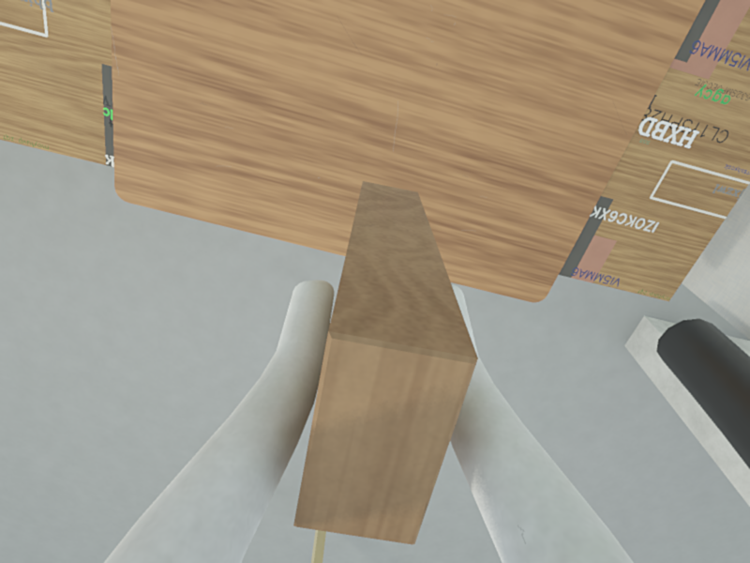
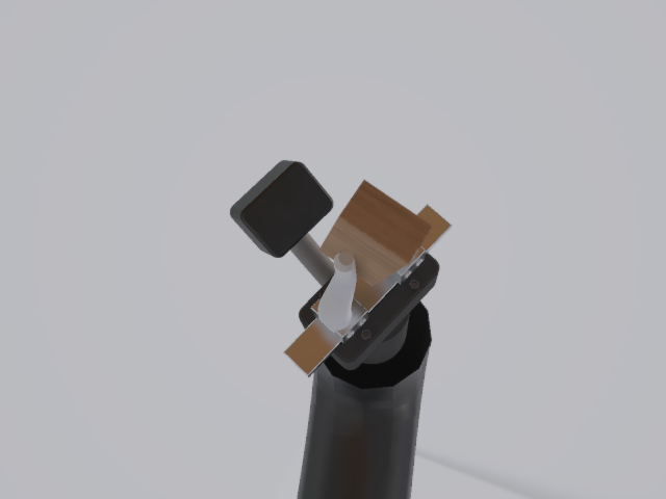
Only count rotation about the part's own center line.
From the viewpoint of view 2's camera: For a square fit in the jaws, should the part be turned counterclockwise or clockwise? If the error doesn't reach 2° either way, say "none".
Clockwise
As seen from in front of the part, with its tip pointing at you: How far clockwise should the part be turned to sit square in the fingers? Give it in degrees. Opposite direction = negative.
10
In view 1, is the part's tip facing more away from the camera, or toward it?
Away
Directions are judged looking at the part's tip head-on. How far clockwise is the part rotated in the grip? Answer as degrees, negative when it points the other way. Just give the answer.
-10
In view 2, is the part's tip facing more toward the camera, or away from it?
Toward
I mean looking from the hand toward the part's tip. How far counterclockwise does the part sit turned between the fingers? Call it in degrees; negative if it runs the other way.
-10
